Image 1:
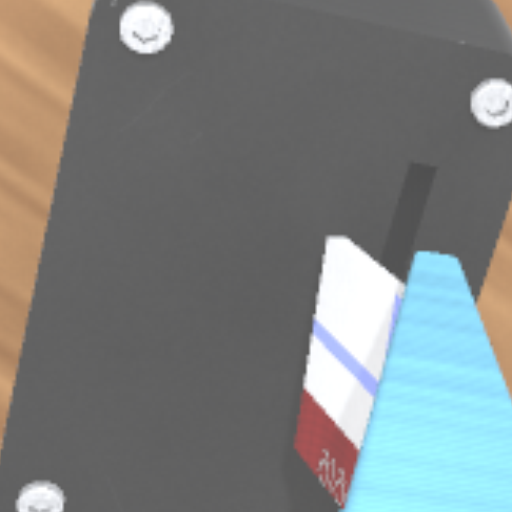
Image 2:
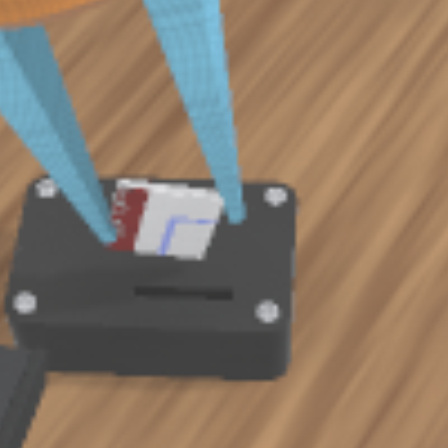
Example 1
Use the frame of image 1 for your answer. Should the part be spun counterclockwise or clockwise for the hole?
Clockwise
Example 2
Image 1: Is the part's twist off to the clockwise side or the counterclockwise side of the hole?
counterclockwise
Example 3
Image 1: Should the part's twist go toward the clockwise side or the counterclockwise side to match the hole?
clockwise
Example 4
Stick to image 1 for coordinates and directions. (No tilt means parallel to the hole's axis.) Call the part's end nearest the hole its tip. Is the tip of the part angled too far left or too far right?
Too far left
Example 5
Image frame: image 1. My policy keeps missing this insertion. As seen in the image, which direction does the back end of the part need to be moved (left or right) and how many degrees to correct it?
Left, 17 degrees
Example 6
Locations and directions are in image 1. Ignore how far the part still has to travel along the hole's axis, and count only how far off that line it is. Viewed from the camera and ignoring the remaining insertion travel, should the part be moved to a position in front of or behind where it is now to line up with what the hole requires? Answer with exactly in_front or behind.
in_front
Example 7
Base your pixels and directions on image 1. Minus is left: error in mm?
-9.5 mm
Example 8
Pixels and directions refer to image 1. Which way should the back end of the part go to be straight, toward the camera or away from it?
Away from the camera, by 7°.
